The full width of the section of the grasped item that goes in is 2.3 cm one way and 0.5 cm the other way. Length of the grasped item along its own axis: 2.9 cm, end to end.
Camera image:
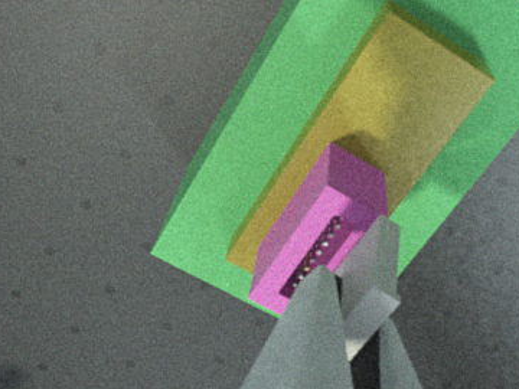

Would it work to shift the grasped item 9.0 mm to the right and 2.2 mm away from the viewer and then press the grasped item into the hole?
No. That move goes the wrong way. Swing the grasped item's rear end 4.9 degrees to the right and 2.2 degrees away from the viewer, pivoting on its leading end. Move the grasped item 9.0 mm to the left and 2.2 mm away from the viewer. Then guide it straight in.
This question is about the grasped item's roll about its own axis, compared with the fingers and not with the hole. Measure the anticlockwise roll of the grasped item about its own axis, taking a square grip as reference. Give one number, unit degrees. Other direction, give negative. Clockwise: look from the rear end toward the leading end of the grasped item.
10.8
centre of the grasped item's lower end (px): (358, 259)
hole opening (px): (315, 260)
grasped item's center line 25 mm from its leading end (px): (347, 329)
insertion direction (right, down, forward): [0.02, -0.53, 0.85]
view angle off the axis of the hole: 32.7 degrees
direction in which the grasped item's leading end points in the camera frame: [0.11, -0.49, 0.87]
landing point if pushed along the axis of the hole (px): (358, 253)
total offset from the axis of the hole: 9.2 mm
